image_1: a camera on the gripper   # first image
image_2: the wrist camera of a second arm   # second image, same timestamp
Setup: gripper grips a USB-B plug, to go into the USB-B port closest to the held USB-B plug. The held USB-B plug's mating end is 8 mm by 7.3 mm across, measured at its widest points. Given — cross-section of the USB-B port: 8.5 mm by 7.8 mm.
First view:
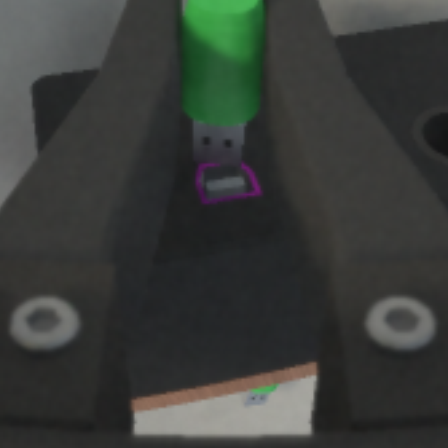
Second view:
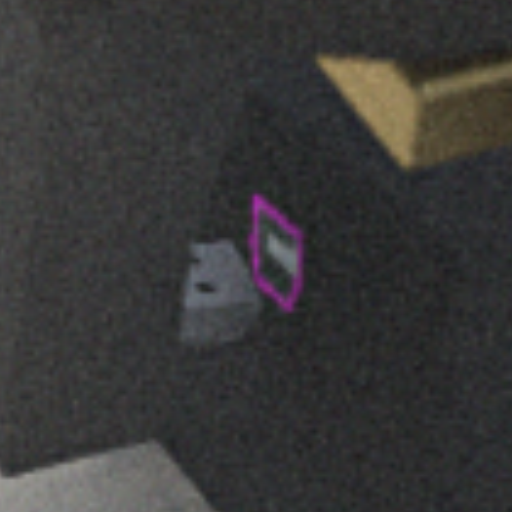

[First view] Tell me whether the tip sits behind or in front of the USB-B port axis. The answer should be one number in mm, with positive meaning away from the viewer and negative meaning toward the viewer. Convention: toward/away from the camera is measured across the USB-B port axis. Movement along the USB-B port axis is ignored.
3
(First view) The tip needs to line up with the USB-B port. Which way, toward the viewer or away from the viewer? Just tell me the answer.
toward
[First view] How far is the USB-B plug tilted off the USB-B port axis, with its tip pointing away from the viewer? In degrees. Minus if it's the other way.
6
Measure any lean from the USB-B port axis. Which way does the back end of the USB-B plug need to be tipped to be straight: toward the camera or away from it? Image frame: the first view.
The back end needs to be tipped away from the camera.
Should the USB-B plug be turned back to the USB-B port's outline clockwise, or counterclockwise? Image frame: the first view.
counterclockwise
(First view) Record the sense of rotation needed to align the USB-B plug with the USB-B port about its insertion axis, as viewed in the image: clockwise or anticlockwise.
anticlockwise
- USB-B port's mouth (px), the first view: x=225, y=180
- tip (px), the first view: x=219, y=148
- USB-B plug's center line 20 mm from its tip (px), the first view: x=222, y=61
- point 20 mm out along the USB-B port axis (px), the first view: x=227, y=87
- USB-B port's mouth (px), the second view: x=276, y=255
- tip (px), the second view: x=238, y=295
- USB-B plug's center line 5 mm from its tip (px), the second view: x=193, y=298
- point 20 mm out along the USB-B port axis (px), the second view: x=91, y=287
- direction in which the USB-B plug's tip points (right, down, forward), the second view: [0.96, -0.05, 0.28]
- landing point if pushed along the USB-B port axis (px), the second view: x=274, y=289
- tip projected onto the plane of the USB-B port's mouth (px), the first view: x=219, y=165
